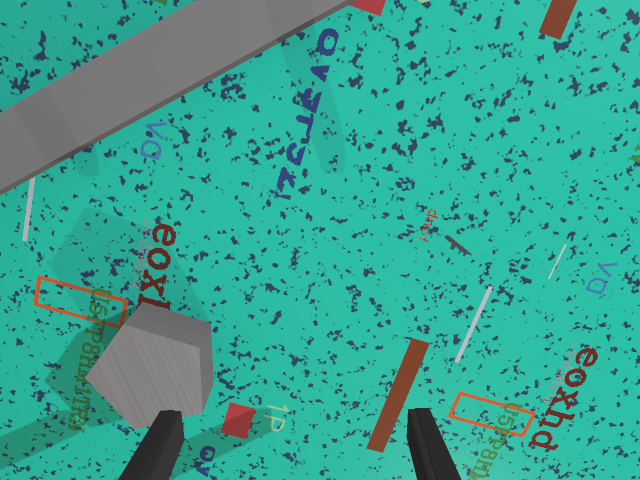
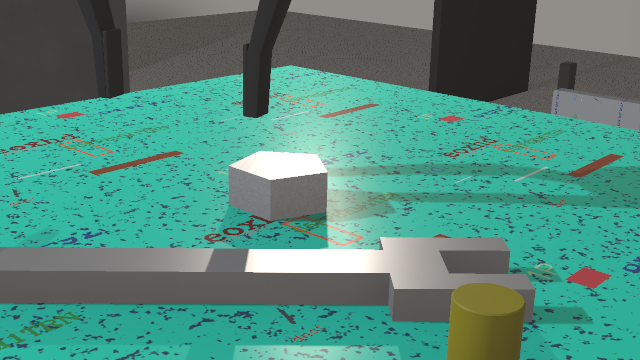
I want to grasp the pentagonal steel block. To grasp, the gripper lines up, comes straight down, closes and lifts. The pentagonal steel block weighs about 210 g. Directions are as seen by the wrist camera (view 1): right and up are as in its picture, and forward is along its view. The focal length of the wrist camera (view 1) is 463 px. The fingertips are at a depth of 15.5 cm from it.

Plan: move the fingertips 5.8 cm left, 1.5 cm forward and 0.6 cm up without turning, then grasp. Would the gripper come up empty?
Yes.
